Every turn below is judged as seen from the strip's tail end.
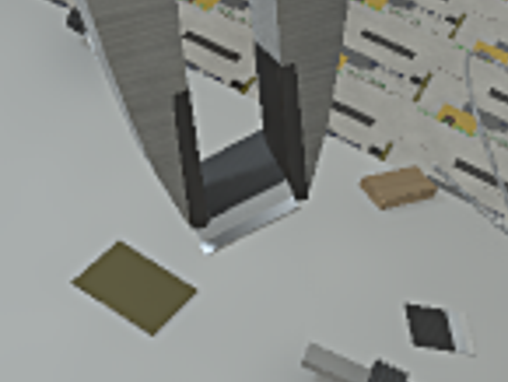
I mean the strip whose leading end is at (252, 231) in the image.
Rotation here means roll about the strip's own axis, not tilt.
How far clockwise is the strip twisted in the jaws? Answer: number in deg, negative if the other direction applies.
21
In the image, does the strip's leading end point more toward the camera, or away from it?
toward
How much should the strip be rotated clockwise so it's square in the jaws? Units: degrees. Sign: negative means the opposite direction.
-21
